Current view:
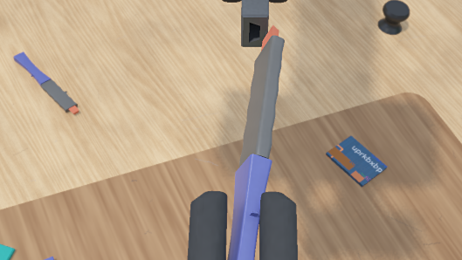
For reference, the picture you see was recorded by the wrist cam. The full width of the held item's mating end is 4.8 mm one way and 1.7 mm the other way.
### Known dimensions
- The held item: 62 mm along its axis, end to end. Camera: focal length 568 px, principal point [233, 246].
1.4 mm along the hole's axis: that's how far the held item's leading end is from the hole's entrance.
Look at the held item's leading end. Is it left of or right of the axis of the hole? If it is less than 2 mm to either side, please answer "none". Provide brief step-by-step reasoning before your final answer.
Tip at [271, 34], hole at [254, 32]
Gap along the axis ≈ 1.4 mm
Pushed straight in, it lands at [271, 28]
Its miss has a component of 17.1 px right
Scale that way ≈ 4.97 px/mm
Offset = 17.1 / 4.97 = 3.4 mm
Answer: right
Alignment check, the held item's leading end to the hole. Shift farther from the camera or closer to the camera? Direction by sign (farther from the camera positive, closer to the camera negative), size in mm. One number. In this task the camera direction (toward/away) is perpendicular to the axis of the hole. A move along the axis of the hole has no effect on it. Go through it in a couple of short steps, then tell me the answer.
Tip at [271, 34], hole at [254, 32]
Gap along the axis ≈ 1.4 mm
Pushed straight in, it lands at [271, 28]
Its miss has a component of 3.6 px closer to the camera
Scale that way ≈ 3.73 px/mm
Offset = 3.6 / 3.73 = 1.0 mm
Answer: +1.0
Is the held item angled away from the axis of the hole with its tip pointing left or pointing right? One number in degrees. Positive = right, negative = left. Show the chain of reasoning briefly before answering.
Tip at [271, 34]
30 mm back along its center line: [254, 160]
If it were straight, that would be at [272, 162]
The difference has a component of 18.8 px left
At about 5.61 px/mm, that's 18.8 / 5.61 = 3.4 mm
Its tail end leans asin(3.4 / 30) = 7° that way, so its tip points right
Answer: +7
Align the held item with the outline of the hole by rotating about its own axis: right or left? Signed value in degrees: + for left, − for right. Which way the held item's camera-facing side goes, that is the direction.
+23
